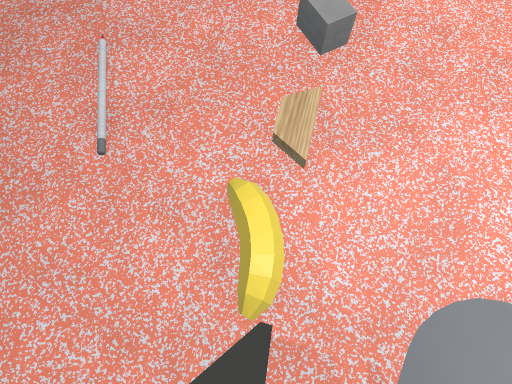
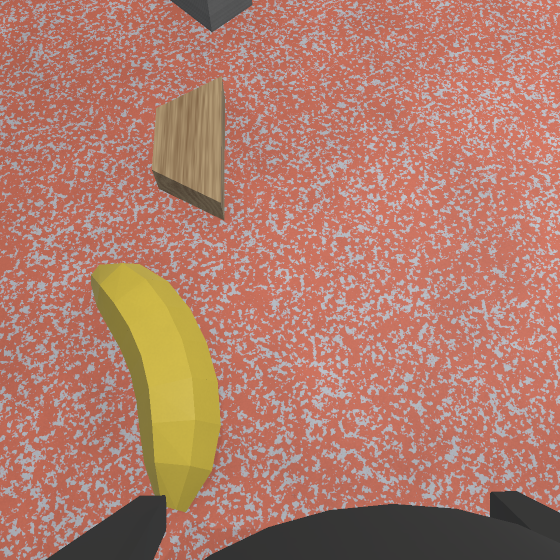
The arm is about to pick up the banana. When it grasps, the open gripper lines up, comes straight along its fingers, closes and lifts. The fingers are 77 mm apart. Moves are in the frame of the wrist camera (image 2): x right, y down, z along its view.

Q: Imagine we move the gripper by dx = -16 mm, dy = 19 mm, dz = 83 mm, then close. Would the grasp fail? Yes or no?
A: Yes

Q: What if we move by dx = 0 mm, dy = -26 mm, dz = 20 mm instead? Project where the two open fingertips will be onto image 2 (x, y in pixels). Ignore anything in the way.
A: (181, 384) and (462, 380)

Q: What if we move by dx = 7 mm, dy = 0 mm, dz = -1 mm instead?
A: (195, 513) and (522, 510)
